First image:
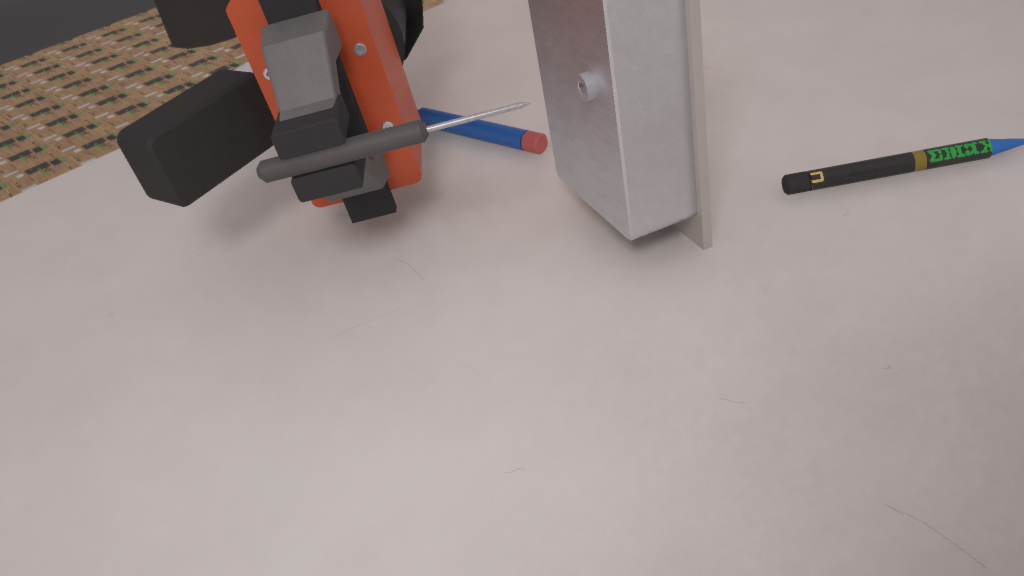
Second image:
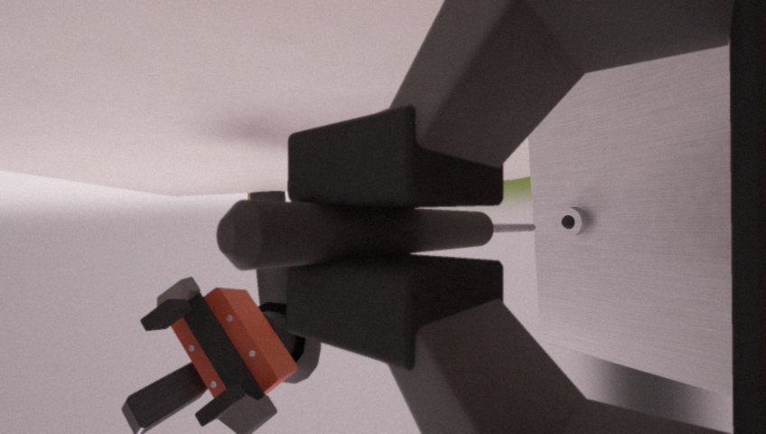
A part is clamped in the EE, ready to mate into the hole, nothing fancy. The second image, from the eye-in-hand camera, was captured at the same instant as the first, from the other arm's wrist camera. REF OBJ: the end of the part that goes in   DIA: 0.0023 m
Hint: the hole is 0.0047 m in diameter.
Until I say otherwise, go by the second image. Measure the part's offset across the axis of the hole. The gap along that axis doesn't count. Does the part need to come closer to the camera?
No.

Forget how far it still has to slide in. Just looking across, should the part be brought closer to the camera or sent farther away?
farther away

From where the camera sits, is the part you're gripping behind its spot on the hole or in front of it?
In front

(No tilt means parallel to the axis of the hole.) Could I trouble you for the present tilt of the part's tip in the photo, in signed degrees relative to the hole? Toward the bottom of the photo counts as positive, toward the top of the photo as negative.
+2°

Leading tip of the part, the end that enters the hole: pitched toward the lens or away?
Away

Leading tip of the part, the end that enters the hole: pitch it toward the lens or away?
Toward the lens

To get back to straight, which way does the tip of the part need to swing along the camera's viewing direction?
Toward the camera
